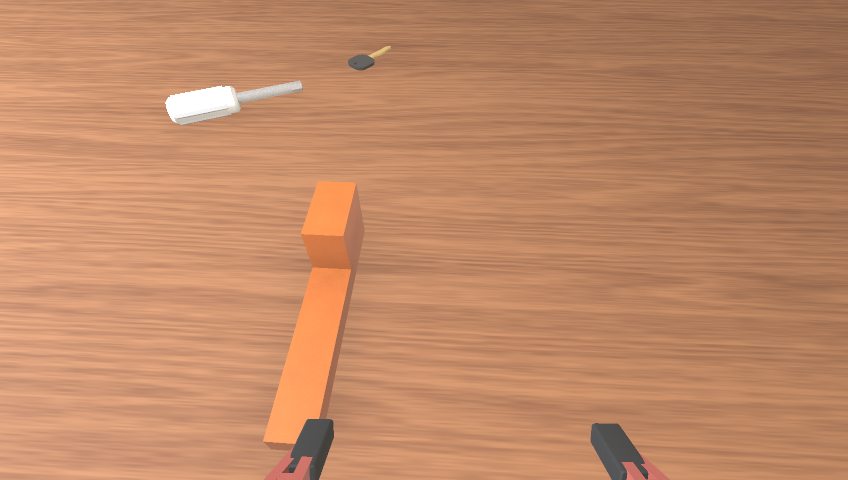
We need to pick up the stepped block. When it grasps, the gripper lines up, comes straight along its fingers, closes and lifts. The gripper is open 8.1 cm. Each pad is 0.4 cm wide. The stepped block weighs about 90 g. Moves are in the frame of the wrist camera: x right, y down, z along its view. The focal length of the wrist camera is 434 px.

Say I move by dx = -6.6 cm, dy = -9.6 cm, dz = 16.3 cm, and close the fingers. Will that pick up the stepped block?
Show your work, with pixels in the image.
Open fingertips: [287, 188] and [404, 189]
Their height above the table: 3.7 cm
Way in: clear.
The fingers overlap it by 2.1 cm from their tips.
Width at the pads: 2.5 cm
Once gripped, the pads press on it about 5° from head-on.
Weight: about 90 g
Center of mass: [328, 277]
The pads can hold that.
Answer: Yes.

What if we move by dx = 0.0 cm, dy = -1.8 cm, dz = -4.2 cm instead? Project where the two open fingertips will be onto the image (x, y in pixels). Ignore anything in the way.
[294, 432] and [665, 438]

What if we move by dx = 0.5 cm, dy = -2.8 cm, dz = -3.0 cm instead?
[330, 370] and [659, 374]
